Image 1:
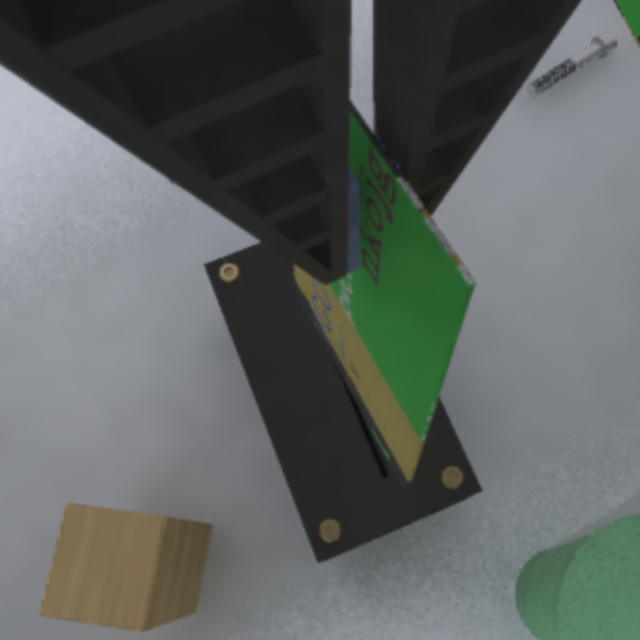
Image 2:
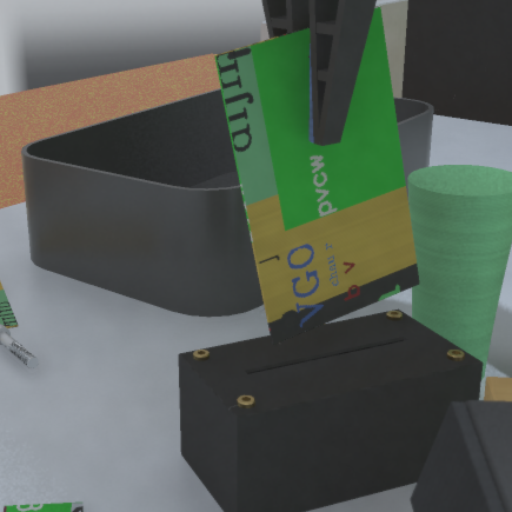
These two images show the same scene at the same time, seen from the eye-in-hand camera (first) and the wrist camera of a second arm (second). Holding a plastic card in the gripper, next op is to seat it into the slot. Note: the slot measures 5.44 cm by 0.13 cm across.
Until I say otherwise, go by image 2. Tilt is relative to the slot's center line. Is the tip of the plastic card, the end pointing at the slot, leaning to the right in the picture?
Yes
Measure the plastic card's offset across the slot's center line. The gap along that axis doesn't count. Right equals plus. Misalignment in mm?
5.3 mm
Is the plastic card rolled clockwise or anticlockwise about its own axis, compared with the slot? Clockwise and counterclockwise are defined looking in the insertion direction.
Anticlockwise
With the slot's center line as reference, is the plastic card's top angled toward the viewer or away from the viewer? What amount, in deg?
1° away
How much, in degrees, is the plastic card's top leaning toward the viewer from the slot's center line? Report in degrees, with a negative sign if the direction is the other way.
-1
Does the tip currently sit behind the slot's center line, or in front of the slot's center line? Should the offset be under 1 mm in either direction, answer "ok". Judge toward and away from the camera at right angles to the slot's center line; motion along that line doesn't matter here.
Behind
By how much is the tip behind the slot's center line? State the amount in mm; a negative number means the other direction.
3.0
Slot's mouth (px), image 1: (342, 374)
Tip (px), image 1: (349, 385)
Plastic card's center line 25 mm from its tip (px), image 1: (351, 336)
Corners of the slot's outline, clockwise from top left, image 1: (301, 284), (306, 282), (386, 472), (381, 474)
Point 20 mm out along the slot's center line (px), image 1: (338, 353)
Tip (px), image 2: (347, 313)
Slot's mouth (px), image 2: (328, 354)
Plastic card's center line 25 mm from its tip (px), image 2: (334, 236)
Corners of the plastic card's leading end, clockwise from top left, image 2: (275, 342), (414, 285), (416, 285), (277, 343)
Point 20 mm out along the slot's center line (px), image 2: (330, 295)
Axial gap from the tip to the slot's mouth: 12.9 mm
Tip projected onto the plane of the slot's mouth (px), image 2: (346, 351)
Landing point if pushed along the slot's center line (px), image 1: (350, 397)
